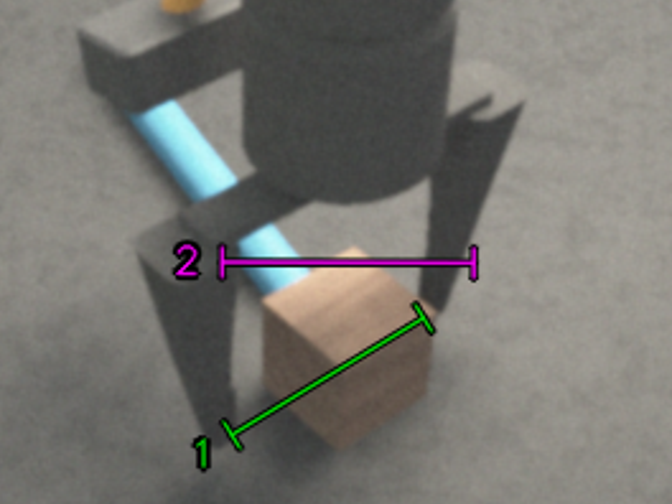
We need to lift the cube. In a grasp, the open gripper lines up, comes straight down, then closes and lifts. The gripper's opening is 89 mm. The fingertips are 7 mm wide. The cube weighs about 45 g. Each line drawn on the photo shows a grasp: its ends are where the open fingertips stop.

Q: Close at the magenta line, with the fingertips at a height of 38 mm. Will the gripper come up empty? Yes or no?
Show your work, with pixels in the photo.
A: Open fingertips: (222, 262) and (473, 263)
Way in: clear.
The fingers overlap it by 4 mm from their tips.
They meet a corner or a slope.
That's too steep for friction to hold.
Answer: Yes
